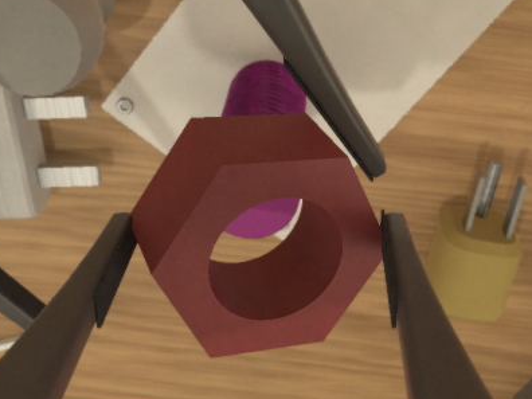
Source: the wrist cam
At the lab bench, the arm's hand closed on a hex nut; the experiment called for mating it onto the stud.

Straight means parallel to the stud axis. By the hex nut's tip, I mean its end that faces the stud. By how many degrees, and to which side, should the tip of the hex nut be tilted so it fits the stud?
22.3° to the right
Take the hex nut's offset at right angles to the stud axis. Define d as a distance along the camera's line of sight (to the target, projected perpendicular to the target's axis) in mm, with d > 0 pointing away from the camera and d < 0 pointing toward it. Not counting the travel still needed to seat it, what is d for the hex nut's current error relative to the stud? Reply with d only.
-12
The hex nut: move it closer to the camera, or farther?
Farther
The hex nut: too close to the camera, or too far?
Too close
